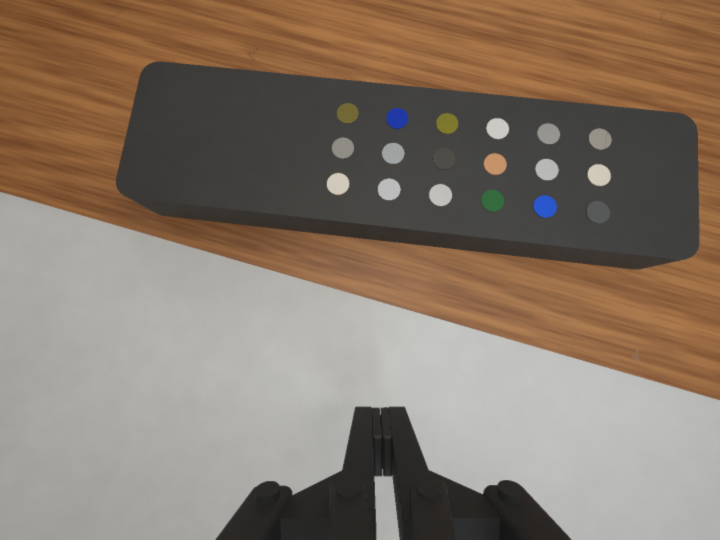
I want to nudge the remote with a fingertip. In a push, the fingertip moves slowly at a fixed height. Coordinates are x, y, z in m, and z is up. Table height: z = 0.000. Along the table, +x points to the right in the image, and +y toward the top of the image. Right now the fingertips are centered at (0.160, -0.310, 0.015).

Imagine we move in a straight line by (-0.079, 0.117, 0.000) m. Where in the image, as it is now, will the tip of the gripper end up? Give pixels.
(147, 68)

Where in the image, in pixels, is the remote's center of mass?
(402, 167)

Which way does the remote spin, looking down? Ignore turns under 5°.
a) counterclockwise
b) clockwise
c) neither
b
